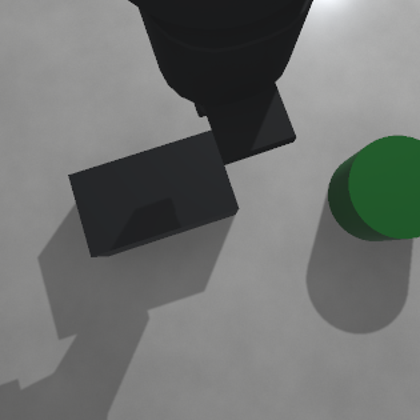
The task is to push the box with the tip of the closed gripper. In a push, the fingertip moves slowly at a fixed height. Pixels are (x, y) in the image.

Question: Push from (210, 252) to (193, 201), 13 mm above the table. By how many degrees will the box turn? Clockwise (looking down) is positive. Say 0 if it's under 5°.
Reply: -23
